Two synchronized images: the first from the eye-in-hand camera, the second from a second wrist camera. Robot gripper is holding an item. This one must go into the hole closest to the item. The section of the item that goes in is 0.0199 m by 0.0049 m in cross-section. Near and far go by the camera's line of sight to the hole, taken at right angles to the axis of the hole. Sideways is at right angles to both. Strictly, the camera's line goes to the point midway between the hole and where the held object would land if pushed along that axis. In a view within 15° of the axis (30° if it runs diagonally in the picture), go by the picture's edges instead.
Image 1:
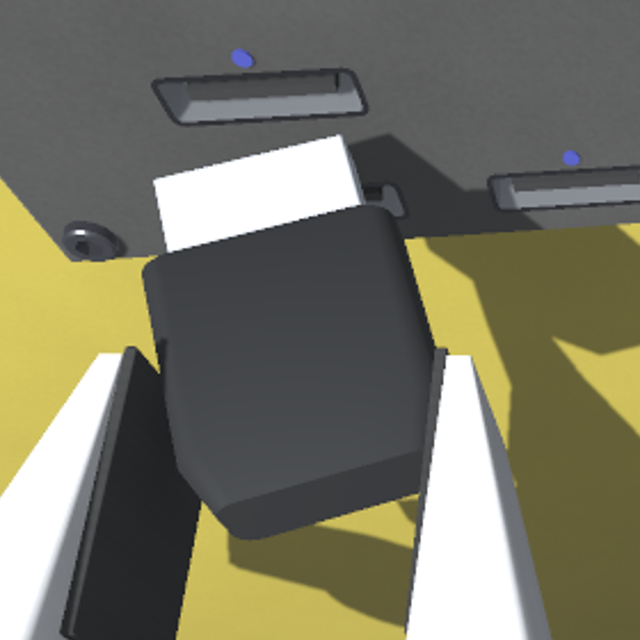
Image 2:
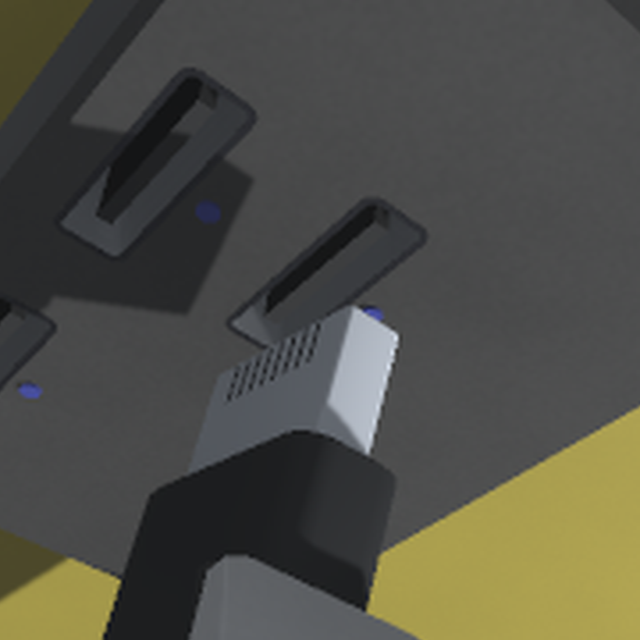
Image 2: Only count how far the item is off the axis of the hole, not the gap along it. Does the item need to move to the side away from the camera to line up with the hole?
Yes
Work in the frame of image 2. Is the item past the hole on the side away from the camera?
No
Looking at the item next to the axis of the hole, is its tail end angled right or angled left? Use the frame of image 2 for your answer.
Left
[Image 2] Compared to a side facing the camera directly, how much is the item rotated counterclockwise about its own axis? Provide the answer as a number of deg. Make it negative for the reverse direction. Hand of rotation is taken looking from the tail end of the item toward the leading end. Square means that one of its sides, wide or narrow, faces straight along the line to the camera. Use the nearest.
-27
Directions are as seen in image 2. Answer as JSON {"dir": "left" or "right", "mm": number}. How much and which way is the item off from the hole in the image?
{"dir": "left", "mm": 0.7}
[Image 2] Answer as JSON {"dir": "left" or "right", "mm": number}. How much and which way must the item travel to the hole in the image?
{"dir": "right", "mm": 0.7}
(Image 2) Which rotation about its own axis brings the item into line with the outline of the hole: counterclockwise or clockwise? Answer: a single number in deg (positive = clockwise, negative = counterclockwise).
0
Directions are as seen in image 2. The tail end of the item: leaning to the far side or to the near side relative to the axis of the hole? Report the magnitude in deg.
Far side, 12°
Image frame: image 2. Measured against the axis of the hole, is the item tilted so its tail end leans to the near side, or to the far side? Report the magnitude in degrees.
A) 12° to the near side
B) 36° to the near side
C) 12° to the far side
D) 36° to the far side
C
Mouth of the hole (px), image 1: [262, 97]
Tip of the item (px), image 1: [257, 172]
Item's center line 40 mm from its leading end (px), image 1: [332, 482]
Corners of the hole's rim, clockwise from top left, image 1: [155, 83], [349, 72], [364, 111], [178, 122]
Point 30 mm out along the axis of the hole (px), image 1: [246, 324]
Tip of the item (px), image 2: [303, 355]
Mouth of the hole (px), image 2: [322, 282]
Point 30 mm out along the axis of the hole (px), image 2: [279, 579]
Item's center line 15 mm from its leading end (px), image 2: [255, 520]
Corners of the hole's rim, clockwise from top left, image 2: [230, 324], [372, 200], [423, 235], [278, 353]
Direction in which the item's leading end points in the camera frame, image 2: [0.21, -0.89, 0.40]
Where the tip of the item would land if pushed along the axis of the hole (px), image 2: [315, 272]
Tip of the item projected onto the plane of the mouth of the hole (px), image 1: [261, 105]
